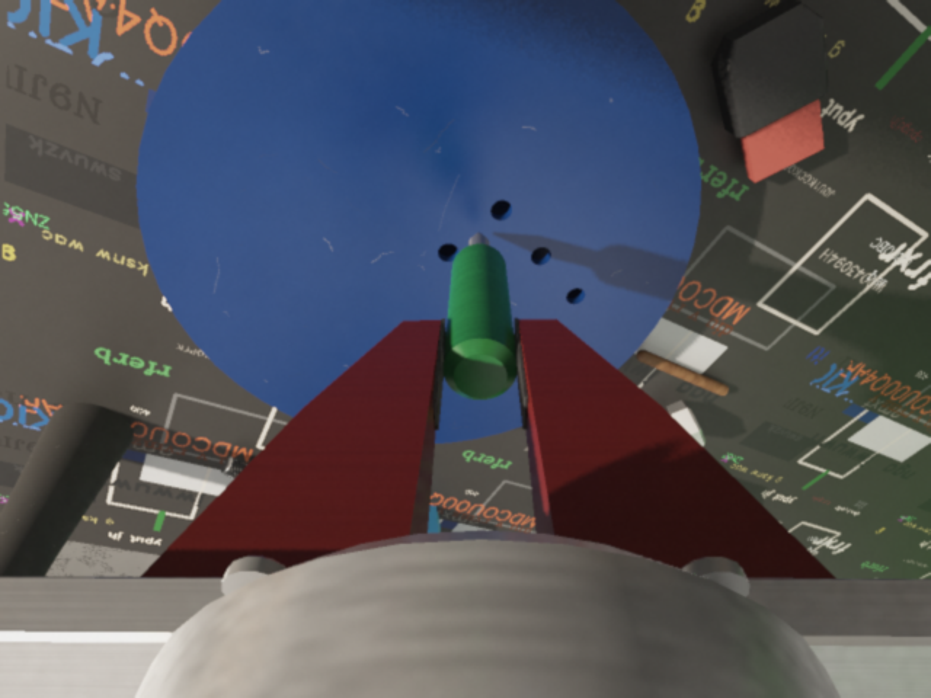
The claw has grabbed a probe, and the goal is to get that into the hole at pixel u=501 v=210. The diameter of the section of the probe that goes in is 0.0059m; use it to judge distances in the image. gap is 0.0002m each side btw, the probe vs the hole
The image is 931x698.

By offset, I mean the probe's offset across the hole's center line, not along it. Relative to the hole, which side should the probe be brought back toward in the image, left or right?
Right

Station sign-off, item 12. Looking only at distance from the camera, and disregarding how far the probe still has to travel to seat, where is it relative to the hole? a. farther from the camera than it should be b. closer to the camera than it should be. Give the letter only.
a

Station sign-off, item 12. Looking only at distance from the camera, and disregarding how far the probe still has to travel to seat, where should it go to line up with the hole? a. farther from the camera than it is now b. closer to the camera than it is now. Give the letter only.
b

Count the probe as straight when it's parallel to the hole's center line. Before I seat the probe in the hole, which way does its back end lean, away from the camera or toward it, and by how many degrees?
Toward the camera, by 8 degrees.

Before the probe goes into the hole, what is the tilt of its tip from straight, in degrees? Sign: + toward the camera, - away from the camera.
-8°

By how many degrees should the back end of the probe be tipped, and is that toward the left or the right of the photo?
4°, toward the right.

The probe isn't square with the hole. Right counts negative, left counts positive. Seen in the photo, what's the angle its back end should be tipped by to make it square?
-4°

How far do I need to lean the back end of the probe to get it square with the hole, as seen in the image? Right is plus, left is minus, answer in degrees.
4°
